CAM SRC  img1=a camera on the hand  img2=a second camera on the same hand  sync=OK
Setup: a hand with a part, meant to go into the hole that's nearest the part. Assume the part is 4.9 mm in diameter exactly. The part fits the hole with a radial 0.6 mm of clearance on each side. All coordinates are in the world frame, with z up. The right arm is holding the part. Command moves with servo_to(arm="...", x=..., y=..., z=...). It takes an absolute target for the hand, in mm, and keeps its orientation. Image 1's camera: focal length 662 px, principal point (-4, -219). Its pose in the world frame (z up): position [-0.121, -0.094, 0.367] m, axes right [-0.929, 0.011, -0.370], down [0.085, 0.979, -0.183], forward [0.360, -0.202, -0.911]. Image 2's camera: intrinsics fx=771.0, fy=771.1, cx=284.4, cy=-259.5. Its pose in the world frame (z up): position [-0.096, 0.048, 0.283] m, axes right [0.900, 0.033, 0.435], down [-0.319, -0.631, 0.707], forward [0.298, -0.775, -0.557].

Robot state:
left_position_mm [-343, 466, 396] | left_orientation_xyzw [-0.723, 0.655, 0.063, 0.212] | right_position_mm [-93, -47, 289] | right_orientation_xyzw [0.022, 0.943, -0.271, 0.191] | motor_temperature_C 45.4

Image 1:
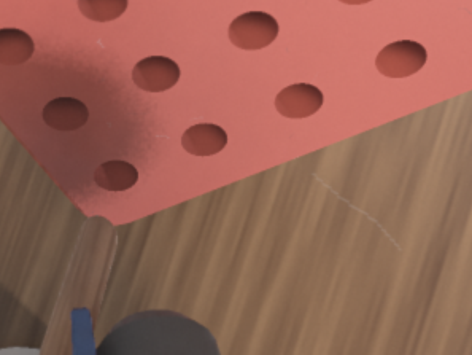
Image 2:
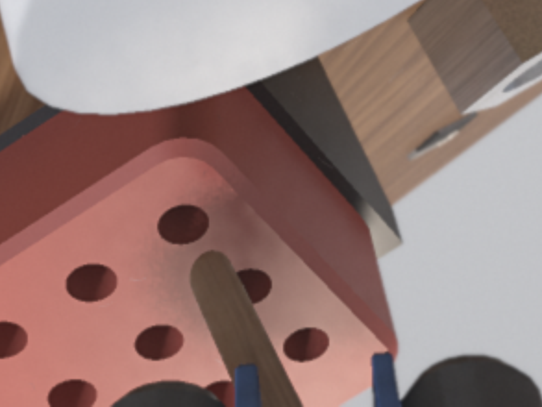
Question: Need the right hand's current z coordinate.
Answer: 289 mm
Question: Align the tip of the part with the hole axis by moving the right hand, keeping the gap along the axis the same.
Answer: servo_to(arm="right", x=-95, y=-48, z=289)
